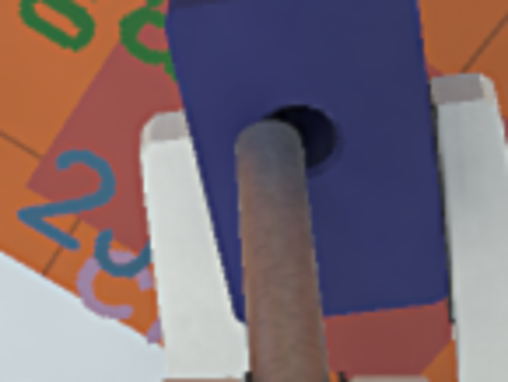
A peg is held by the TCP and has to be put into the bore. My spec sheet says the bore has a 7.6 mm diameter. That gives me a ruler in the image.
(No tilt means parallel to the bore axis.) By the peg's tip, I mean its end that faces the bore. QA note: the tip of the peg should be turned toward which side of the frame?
Right

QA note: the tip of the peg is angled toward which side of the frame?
Left
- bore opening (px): (298, 141)

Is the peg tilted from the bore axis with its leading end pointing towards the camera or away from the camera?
towards
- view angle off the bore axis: 33°

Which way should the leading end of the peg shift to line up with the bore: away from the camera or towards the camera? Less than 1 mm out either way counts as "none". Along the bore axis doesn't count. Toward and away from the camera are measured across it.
none
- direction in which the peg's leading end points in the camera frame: [-0.08, -0.75, 0.66]
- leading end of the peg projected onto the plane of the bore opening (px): (268, 144)
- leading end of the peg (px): (268, 146)
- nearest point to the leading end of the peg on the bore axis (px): (298, 144)
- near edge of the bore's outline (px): (299, 108)
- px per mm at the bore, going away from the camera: 8.6
